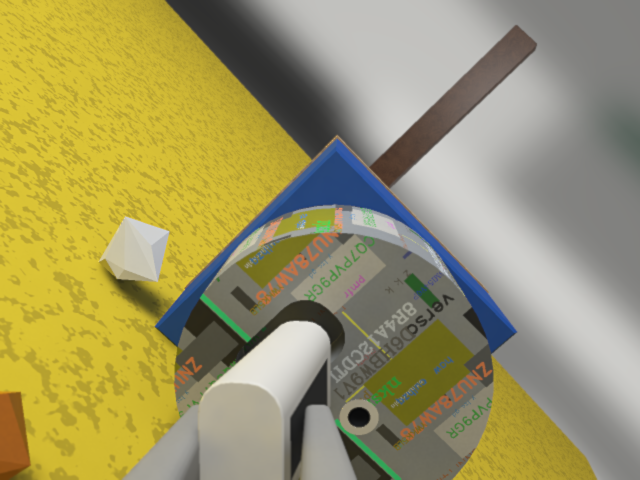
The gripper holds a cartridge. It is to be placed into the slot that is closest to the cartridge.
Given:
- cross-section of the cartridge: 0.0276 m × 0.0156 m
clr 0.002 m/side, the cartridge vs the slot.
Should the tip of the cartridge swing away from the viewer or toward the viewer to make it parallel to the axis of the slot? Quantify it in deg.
Toward, 8°

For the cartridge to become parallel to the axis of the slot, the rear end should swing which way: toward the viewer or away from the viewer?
Away

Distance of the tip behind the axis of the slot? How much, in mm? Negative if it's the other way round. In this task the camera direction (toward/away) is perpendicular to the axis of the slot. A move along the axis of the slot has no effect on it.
3.3

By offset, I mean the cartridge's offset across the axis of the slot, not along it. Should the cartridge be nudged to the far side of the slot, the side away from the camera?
No

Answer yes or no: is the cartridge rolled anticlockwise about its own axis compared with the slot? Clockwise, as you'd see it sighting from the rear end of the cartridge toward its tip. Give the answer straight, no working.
Yes

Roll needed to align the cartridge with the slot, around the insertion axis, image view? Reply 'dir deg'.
cw 46

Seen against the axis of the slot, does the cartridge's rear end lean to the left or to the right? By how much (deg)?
Left, 10°

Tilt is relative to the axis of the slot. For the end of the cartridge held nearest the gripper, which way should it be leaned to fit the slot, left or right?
right

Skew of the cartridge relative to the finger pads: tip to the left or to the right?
Right
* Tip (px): (301, 373)
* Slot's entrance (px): (289, 352)
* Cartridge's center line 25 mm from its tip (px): (276, 407)
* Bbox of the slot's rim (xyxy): [235, 300, 345, 401]
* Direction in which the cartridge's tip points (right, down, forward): [0.17, -0.06, 0.98]
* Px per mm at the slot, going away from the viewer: 3.5
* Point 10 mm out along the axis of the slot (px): (286, 368)
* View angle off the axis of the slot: 25°
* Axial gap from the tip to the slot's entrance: 4.6 mm
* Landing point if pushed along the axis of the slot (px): (302, 365)
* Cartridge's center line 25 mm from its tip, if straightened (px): (293, 425)
